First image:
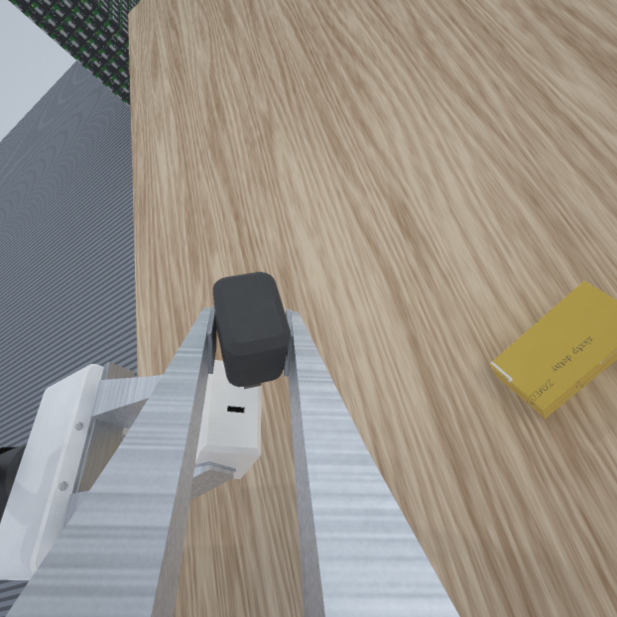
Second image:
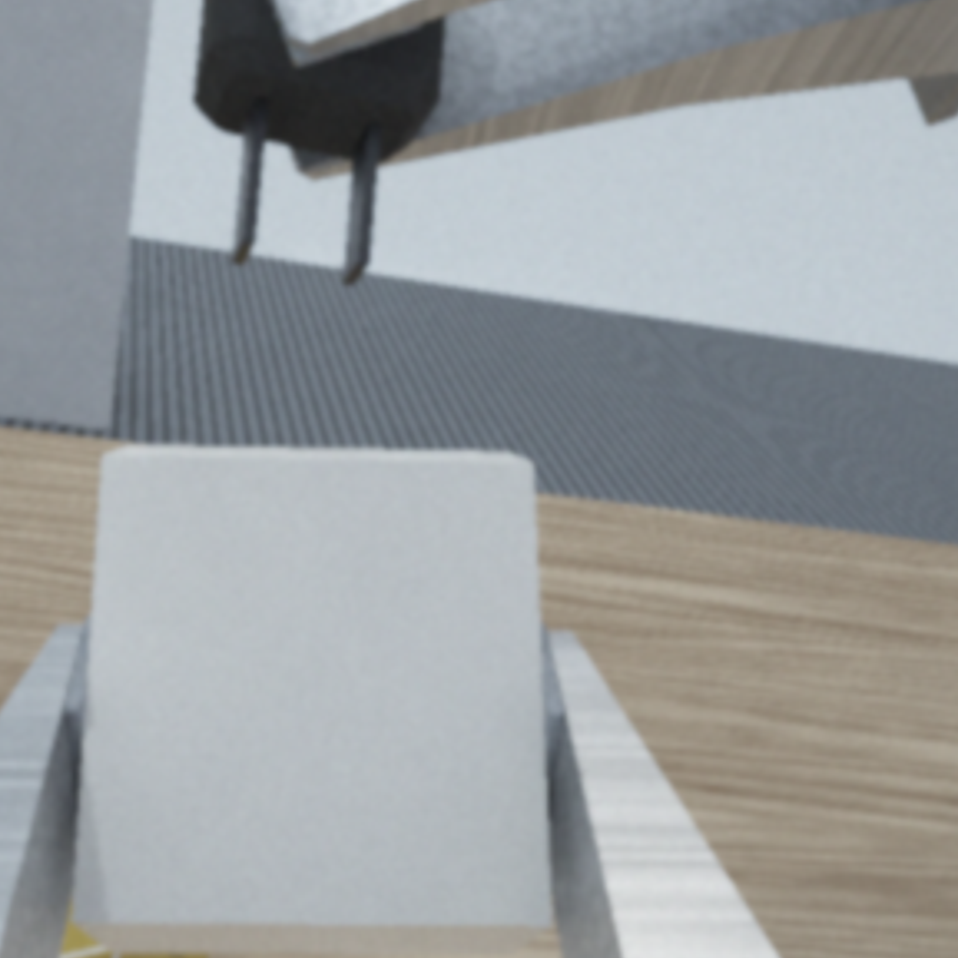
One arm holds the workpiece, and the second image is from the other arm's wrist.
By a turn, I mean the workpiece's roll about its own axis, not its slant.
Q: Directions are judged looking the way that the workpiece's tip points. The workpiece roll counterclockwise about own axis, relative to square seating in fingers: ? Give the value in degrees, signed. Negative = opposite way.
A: 14

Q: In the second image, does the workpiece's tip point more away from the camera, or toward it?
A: Toward

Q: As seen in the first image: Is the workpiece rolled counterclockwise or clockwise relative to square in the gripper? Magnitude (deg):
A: Counterclockwise, 14°

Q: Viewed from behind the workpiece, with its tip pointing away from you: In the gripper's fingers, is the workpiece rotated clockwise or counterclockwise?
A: Counterclockwise
